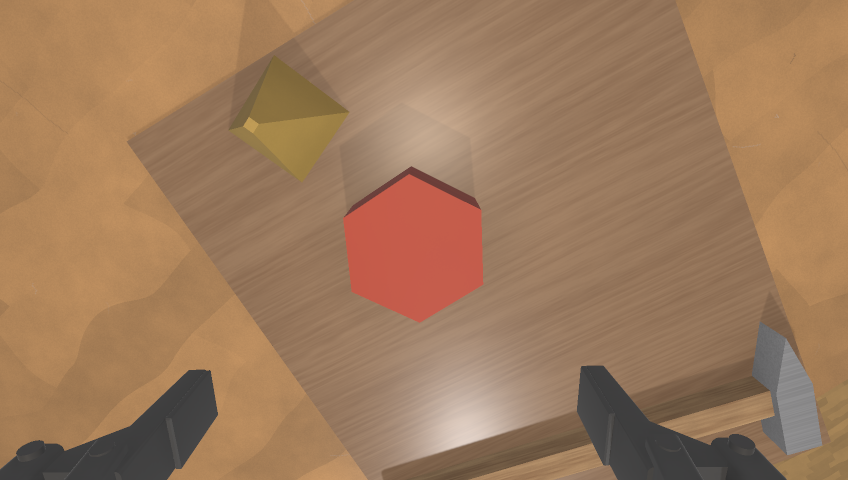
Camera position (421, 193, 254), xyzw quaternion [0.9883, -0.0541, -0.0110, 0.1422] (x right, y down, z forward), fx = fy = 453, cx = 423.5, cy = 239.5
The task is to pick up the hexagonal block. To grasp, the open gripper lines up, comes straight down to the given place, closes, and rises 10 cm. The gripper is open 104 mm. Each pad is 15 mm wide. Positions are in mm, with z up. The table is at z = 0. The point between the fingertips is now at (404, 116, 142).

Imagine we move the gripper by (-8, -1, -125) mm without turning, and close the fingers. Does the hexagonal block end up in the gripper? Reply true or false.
true

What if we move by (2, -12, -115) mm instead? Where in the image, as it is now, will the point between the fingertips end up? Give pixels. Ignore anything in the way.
(416, 279)

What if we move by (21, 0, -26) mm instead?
(461, 338)

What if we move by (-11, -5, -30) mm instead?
(372, 356)

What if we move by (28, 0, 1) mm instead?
(495, 384)

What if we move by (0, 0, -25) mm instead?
(400, 346)

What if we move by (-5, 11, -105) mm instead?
(397, 247)

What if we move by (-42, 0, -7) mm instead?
(261, 389)
